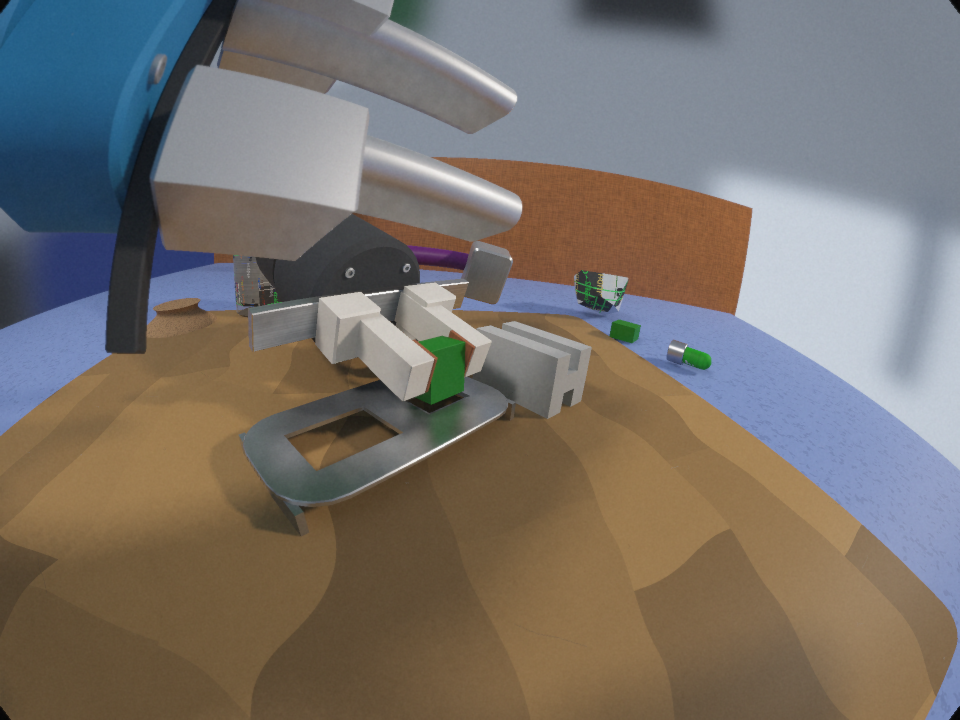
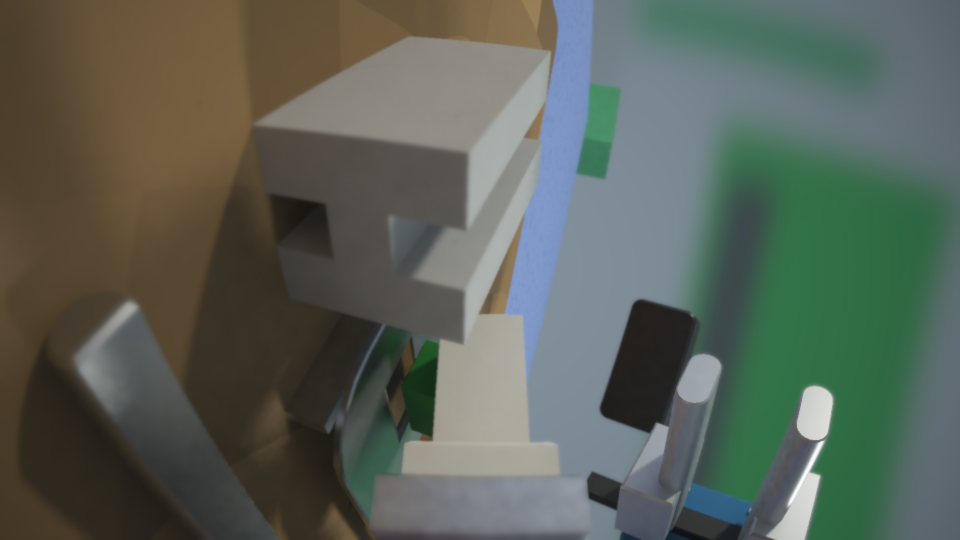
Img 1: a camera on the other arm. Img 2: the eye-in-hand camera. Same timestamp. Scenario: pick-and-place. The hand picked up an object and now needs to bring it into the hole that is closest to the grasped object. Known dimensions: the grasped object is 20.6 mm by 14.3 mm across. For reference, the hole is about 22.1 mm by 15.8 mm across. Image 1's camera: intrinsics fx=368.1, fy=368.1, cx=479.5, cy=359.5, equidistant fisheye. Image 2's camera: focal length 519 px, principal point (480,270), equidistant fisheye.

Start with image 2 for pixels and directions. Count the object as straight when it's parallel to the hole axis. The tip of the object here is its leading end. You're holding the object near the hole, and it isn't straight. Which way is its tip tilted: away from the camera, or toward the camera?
away
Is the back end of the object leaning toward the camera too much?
Yes
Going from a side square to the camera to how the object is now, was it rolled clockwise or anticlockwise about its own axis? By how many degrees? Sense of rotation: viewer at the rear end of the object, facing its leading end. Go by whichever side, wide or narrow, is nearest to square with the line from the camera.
clockwise, 28.8°
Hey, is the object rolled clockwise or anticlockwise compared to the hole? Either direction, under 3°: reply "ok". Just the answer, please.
ok
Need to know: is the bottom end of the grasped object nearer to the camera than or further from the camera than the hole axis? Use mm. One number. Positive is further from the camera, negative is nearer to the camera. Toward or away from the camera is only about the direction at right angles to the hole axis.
0.5
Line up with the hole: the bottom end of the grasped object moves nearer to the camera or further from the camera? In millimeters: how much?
nearer, 0.5 mm
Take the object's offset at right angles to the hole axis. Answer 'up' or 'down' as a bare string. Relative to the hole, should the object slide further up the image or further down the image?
down
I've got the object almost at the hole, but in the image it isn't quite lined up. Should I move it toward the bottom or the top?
bottom
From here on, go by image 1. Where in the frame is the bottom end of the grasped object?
(436,393)
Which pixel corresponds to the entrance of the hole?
(435,397)
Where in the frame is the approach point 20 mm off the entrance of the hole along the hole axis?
(436,355)
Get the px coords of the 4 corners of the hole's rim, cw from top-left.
(405,398), (440,384), (464,395), (429,411)
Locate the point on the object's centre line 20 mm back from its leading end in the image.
(436,350)
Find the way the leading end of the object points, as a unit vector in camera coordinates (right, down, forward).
[-0.04, 0.95, 0.32]
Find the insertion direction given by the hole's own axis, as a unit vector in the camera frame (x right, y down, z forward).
[-0.08, 0.93, 0.35]
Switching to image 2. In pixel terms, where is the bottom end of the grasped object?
(417,386)
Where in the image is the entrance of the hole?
(407,386)
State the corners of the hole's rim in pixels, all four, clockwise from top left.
(415,335), (423,385), (401,433), (389,388)
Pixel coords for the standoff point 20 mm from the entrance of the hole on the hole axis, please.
(485,408)
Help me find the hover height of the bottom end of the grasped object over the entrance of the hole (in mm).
2.2 mm
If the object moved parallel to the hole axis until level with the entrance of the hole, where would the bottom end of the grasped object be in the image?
(409,383)
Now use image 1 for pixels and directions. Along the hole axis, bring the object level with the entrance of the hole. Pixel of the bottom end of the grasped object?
(436,397)
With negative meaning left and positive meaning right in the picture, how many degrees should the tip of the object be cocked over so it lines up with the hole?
-1.9°
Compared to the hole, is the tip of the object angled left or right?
Right.
